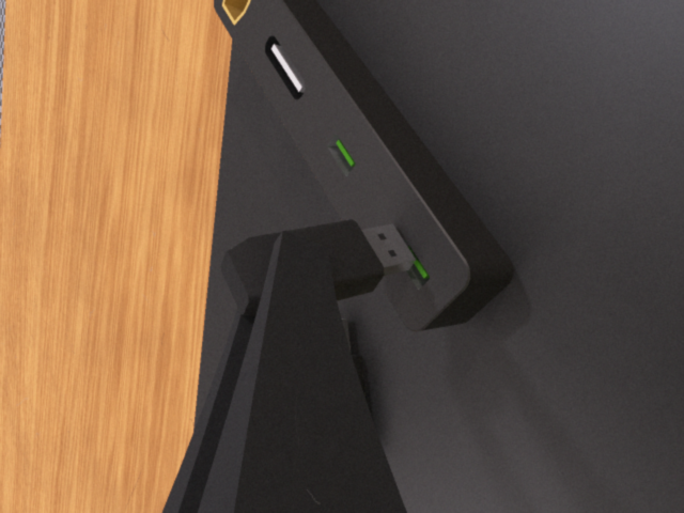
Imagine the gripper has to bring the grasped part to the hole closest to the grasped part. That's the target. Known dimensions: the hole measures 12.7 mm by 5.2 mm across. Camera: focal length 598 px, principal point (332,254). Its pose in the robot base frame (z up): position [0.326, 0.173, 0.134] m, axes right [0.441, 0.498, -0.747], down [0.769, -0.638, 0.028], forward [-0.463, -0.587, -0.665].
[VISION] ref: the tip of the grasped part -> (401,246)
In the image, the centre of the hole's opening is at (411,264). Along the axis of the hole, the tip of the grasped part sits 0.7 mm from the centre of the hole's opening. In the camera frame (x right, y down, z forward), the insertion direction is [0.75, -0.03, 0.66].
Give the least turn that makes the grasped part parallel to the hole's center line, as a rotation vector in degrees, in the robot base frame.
[-13, -1, 0]

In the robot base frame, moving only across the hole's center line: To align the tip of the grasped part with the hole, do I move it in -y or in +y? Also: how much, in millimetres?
1 mm -y

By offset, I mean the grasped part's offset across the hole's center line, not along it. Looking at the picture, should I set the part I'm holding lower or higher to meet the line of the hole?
lower

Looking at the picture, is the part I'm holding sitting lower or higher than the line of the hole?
higher

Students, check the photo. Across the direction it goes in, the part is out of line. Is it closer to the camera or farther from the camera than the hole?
Farther

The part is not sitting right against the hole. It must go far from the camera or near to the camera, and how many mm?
Near to the camera, by 3 mm.

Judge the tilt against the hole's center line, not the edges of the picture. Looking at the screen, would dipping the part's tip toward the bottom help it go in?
Yes

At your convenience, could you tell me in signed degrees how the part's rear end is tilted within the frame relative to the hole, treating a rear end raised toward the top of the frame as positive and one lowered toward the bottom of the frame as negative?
-8°

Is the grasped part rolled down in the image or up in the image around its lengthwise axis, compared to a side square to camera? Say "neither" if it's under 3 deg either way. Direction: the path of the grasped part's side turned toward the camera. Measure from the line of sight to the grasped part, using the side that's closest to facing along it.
up

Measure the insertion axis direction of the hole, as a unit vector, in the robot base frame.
[0.00, 0.00, -1.00]

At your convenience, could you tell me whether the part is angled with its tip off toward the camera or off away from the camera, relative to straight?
Toward

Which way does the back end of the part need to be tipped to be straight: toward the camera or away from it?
The back end needs to be tipped toward the camera.
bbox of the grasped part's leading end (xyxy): [386, 223, 416, 270]
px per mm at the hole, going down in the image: 4.0
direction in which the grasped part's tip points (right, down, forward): [0.83, -0.18, 0.52]
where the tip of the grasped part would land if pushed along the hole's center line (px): (402,246)
